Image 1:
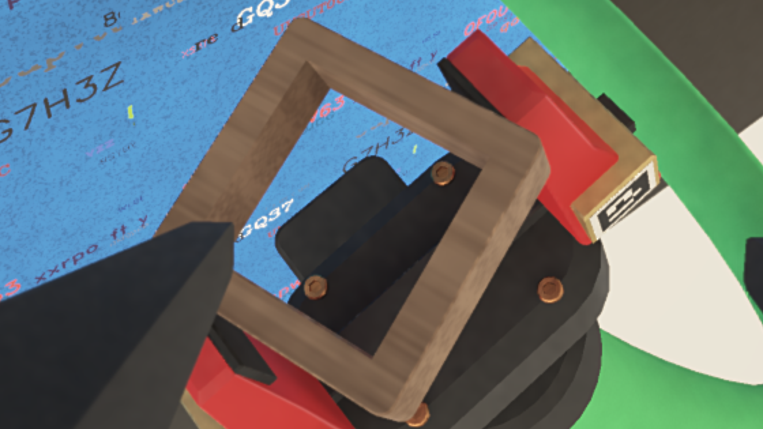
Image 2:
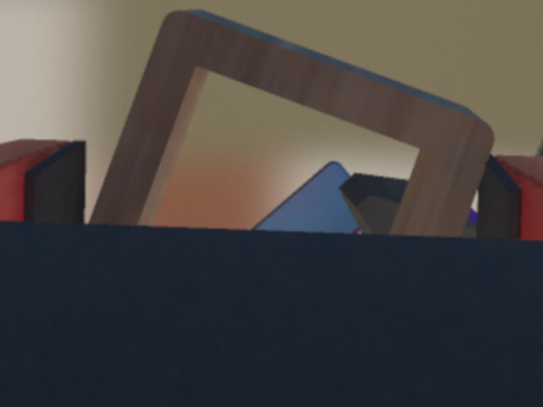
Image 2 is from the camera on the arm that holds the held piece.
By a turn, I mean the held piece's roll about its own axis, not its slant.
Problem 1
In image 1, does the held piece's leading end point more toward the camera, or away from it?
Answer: toward
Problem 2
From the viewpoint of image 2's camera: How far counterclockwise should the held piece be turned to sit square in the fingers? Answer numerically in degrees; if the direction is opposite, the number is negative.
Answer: +18
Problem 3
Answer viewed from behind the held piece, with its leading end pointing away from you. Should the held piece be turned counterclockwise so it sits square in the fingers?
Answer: yes
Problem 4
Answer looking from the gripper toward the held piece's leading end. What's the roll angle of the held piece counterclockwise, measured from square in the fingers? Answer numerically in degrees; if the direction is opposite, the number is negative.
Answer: -18
